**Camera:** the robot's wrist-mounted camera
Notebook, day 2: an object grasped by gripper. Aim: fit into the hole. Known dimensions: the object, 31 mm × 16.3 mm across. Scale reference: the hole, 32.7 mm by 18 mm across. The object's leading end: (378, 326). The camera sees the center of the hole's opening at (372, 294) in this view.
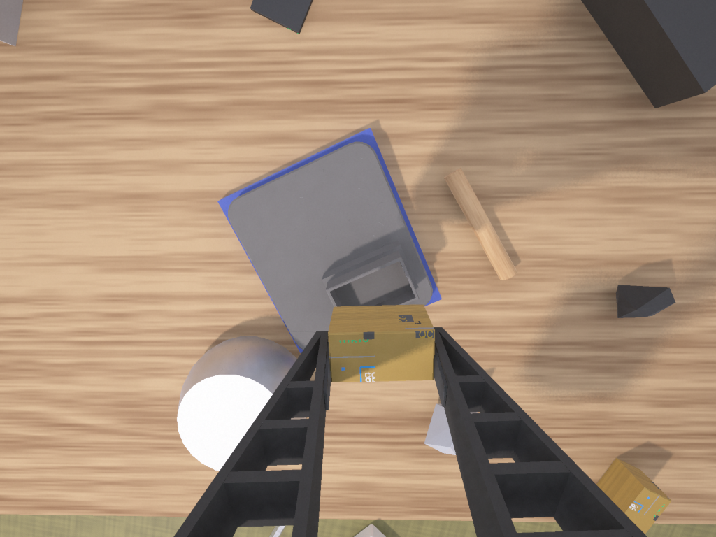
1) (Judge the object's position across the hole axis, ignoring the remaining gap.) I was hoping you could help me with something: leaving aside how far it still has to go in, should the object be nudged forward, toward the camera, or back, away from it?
forward
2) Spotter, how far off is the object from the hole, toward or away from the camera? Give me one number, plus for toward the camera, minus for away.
-1.6 mm
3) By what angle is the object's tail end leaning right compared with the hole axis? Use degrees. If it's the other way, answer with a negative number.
-1.2
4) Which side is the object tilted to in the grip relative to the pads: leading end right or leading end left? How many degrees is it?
1.2 degrees right
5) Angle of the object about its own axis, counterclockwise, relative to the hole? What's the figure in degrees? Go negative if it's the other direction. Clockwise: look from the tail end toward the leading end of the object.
-22.6
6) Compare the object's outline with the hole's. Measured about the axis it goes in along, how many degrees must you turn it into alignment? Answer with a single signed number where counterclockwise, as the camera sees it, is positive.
+22.6 degrees
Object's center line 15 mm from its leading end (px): (380, 346)
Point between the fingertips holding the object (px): (379, 338)
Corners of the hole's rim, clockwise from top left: (329, 291), (399, 260), (415, 297), (347, 326)
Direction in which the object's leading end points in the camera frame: [0.01, -0.26, 0.97]
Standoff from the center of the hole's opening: 30.1 mm
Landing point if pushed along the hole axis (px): (374, 298)
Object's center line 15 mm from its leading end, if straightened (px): (381, 346)
